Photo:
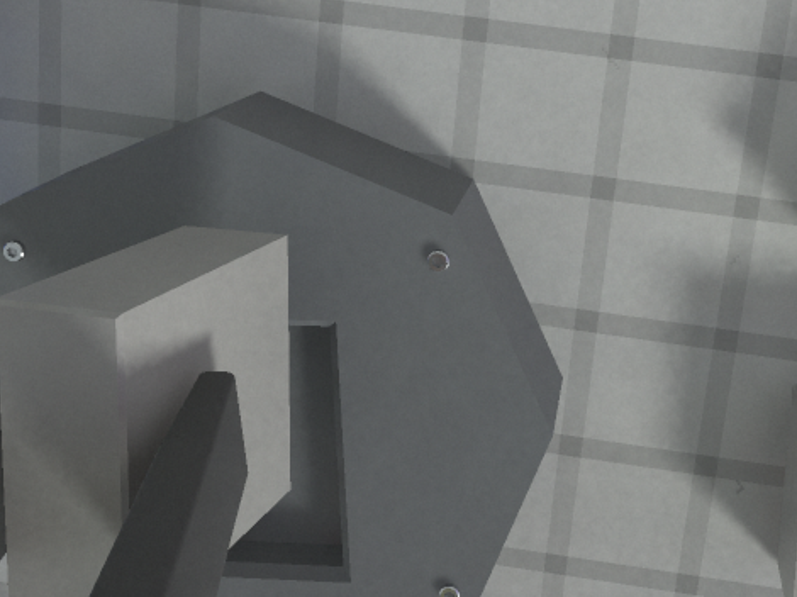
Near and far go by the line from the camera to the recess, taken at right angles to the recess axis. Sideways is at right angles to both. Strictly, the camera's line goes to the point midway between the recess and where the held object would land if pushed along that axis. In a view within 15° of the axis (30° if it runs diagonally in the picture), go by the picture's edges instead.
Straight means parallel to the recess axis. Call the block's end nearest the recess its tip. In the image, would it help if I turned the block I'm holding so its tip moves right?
No
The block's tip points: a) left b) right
b
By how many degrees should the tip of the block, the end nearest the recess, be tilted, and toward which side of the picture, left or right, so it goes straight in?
10.8° to the left
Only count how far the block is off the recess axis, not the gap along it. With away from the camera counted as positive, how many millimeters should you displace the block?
22 mm
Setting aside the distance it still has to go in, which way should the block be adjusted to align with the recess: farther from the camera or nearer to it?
Farther
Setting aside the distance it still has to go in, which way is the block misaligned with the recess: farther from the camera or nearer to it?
Nearer
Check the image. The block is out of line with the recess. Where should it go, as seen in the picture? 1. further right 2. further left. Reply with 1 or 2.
1
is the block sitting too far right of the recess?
no
